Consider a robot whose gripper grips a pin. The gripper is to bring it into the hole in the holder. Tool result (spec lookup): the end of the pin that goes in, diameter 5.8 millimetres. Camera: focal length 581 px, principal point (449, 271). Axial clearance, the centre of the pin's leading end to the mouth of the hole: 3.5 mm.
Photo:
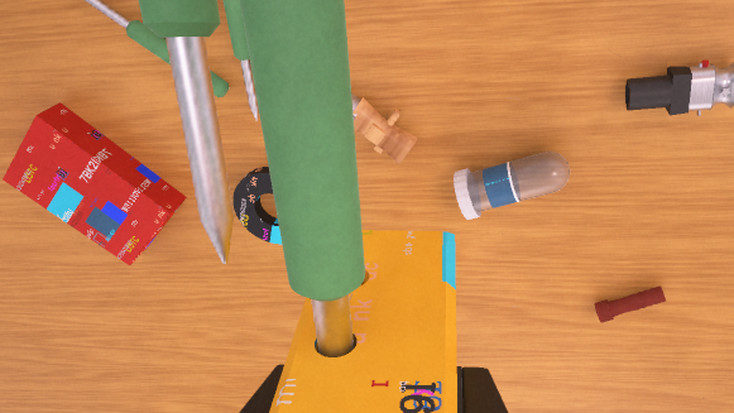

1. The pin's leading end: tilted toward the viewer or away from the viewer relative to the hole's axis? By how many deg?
toward, 15.0°
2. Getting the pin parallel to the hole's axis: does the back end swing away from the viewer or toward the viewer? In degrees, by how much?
toward, 15.0°
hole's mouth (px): (351, 276)
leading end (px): (225, 263)
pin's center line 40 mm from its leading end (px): (183, 28)
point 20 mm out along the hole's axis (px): (341, 182)
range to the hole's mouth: 11.2 cm
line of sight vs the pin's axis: 71.8°
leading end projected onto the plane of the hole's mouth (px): (229, 278)
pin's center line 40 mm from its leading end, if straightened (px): (168, 36)
